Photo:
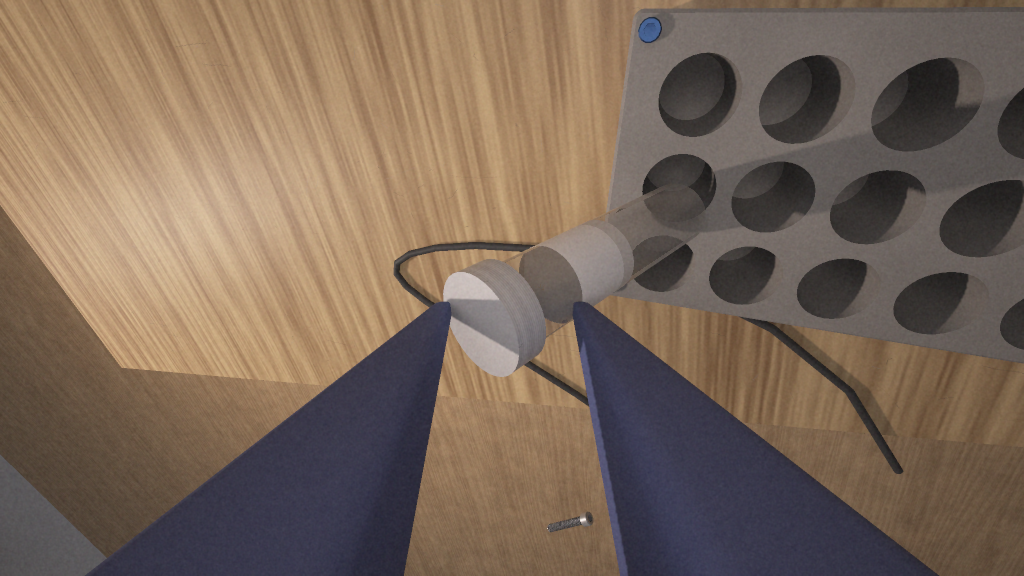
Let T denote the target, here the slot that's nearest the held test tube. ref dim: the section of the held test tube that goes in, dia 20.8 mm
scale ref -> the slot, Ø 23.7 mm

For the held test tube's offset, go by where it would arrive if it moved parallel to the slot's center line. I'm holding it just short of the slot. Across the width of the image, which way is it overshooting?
To the left.

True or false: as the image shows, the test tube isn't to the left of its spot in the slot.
False

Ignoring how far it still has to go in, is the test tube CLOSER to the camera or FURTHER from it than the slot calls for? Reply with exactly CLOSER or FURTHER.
FURTHER

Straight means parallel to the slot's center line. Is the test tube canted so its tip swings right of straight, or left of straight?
Right

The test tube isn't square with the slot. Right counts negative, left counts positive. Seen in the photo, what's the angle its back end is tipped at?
27.8°
